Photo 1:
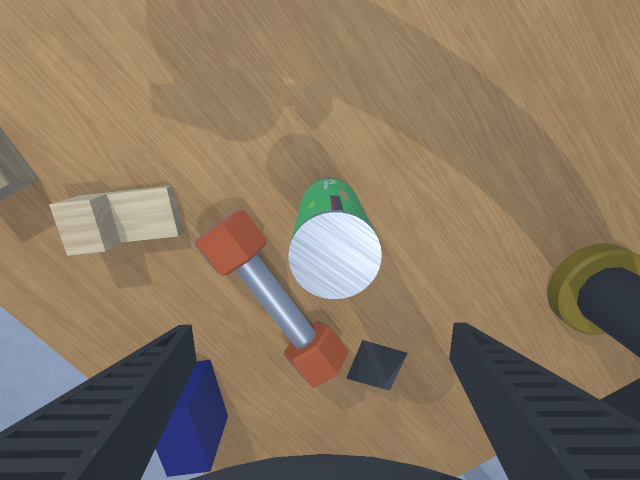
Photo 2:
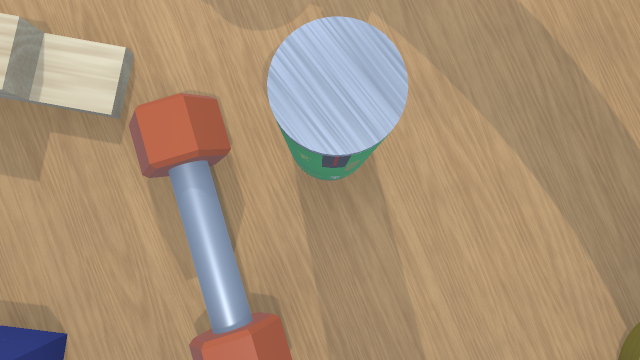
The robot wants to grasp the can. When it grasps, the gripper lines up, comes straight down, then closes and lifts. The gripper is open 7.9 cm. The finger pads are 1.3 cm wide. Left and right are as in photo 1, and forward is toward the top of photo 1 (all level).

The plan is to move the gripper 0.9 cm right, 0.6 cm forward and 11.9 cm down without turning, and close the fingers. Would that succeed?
Yes.
